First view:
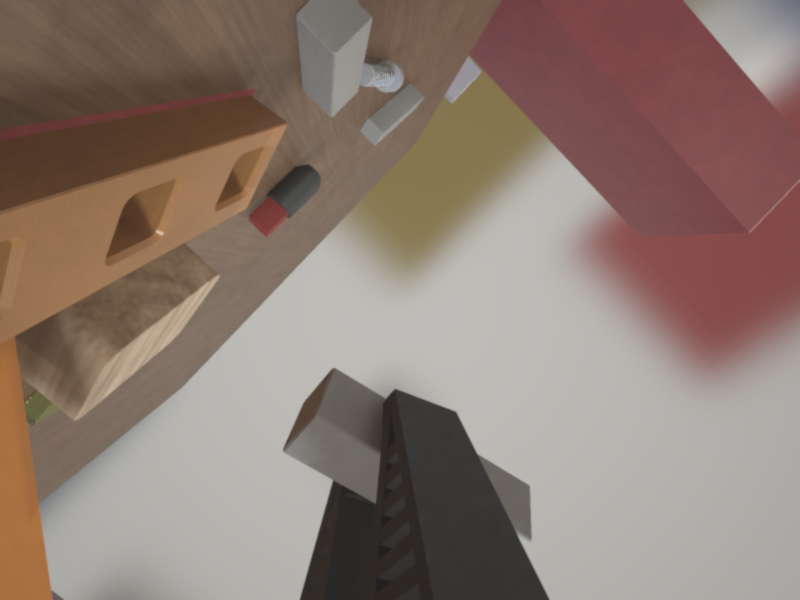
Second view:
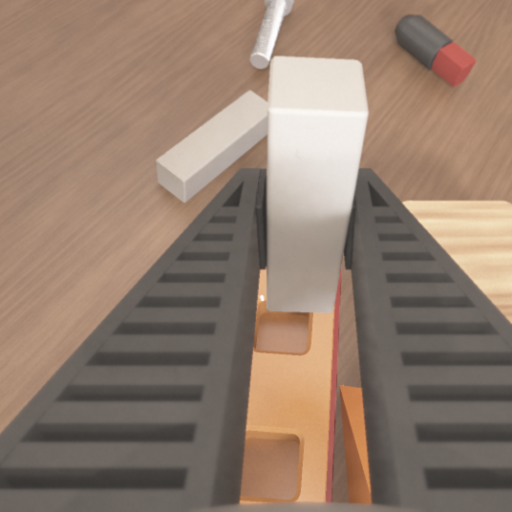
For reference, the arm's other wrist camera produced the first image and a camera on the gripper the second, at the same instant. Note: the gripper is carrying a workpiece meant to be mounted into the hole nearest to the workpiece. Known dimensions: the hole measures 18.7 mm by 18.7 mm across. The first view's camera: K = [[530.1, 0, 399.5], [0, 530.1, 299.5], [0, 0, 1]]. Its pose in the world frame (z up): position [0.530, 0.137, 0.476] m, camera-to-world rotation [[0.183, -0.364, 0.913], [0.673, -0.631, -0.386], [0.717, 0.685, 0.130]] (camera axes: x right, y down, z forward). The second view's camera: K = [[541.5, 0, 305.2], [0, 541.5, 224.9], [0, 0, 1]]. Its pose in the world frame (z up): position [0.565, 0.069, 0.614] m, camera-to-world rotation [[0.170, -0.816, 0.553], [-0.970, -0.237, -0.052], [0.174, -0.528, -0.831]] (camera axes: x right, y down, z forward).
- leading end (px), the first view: (307, 408)
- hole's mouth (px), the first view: (146, 220)
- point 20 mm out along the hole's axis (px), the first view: (216, 269)
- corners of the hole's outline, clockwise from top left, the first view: (129, 199), (182, 179), (159, 237), (107, 264)
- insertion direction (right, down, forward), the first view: [-0.81, -0.58, -0.05]
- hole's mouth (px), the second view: (281, 324)
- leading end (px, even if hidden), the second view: (300, 285)
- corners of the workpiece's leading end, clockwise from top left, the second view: (270, 260), (329, 262), (331, 312), (268, 310)
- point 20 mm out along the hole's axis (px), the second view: (280, 299)
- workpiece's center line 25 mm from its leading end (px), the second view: (305, 218)
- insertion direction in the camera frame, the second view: [-0.01, 0.55, 0.84]
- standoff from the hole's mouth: 5.7 cm
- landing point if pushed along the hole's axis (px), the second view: (299, 361)
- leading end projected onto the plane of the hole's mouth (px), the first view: (98, 263)
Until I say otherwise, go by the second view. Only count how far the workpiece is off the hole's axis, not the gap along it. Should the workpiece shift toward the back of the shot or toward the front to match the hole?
Toward the back
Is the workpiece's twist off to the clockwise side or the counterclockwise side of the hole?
counterclockwise
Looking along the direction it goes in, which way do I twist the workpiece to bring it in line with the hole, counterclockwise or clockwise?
Twist it 4.2° clockwise.
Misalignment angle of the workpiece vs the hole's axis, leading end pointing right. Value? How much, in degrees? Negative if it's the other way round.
-3.2
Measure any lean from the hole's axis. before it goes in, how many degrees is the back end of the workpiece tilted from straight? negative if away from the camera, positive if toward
-8.0°
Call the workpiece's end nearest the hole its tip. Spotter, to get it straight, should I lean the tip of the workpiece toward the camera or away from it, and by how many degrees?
Away from the camera, 8.0°
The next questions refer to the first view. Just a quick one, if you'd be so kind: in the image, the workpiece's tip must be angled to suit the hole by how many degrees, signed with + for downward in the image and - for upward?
-3.9°
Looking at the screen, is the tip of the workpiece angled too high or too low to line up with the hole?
Too low
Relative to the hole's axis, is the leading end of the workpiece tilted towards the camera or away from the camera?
towards
